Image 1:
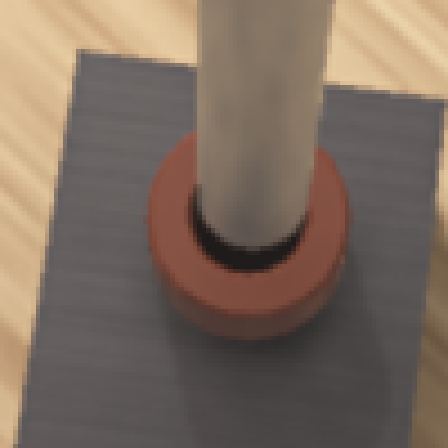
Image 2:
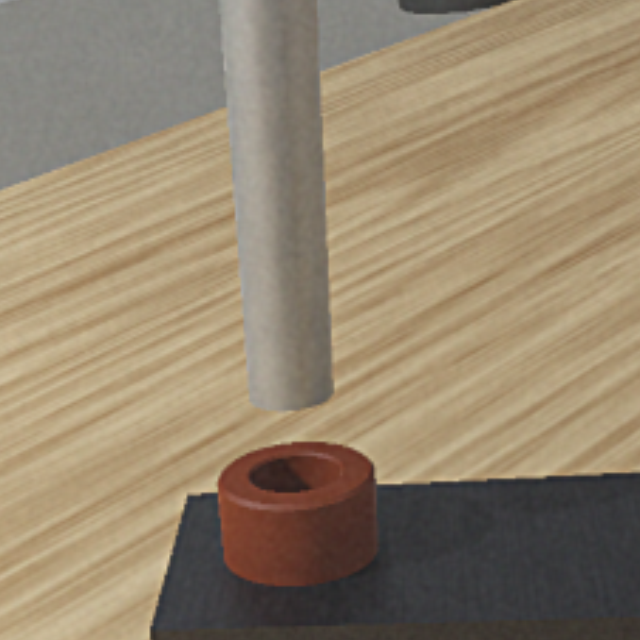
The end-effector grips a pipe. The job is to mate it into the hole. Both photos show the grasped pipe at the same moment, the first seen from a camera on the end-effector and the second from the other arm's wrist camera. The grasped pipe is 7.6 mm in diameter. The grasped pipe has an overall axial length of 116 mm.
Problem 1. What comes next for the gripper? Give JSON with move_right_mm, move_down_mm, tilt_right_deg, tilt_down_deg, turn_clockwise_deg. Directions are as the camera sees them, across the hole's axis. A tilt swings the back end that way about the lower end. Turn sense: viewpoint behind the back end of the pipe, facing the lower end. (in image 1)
{"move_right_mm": -0.2, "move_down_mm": -0.1, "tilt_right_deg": 0, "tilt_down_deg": 0, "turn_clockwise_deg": 0}
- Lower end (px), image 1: (253, 193)
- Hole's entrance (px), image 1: (248, 215)
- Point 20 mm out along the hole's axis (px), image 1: (251, 147)
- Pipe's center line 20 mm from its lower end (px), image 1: (257, 122)
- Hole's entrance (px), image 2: (295, 471)
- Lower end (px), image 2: (291, 394)
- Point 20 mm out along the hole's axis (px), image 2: (281, 256)
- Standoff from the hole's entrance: 7.4 mm
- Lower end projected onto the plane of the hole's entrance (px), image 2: (296, 470)
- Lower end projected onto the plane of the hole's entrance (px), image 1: (252, 216)
